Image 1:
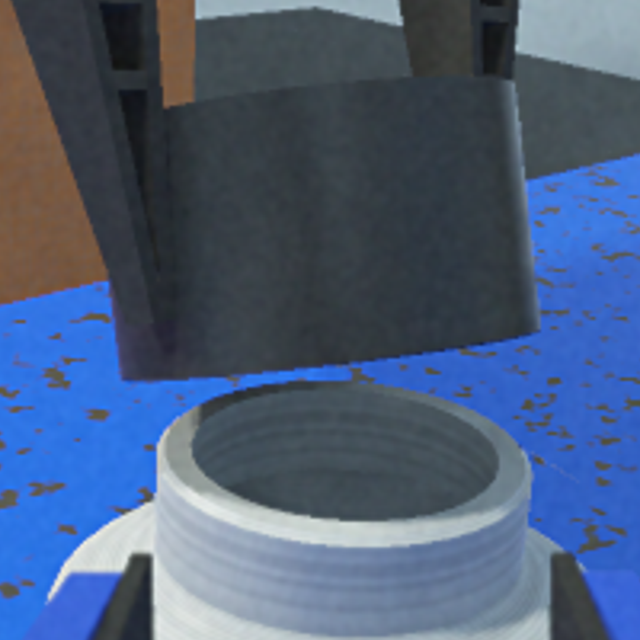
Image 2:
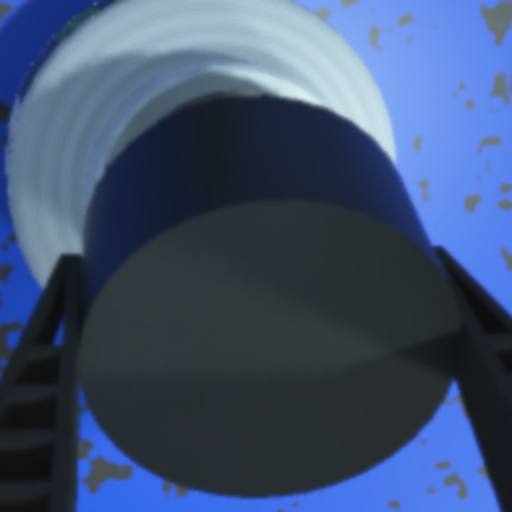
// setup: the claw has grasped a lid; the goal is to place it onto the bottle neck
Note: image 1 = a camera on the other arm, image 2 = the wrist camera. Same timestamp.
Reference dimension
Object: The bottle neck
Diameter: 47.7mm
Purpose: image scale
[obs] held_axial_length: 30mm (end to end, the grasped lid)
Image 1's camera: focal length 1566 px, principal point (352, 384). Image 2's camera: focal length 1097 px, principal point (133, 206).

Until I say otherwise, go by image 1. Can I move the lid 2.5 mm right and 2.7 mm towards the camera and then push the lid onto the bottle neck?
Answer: No. Swing the lid's rear end 10° right and 19° towards the camera, pivoting on its leading end. Then make that move, and push it straight on.

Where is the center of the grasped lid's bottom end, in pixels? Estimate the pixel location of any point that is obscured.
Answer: (331, 354)

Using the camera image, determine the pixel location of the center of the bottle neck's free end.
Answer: (345, 449)

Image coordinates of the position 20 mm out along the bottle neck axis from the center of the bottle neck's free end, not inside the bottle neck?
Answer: (355, 301)

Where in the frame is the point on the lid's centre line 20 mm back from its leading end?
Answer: (312, 195)

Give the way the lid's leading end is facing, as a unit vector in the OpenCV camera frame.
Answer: [0.12, 0.99, 0.07]

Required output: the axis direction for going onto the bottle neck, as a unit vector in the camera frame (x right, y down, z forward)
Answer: [-0.06, 0.92, 0.38]

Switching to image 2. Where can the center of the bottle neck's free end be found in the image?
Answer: (231, 204)

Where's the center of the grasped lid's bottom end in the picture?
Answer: (246, 241)

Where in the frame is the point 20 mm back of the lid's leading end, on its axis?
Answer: (260, 317)

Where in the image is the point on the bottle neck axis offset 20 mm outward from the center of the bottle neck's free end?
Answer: (258, 230)

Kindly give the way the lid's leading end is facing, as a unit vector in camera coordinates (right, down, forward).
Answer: [-0.02, -0.53, 0.85]

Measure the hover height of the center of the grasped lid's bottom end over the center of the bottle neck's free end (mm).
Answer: 11.8

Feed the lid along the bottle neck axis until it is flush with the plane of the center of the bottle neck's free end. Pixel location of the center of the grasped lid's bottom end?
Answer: (230, 225)

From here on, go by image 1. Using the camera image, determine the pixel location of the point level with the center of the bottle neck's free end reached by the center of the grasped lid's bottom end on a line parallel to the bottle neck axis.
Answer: (326, 439)
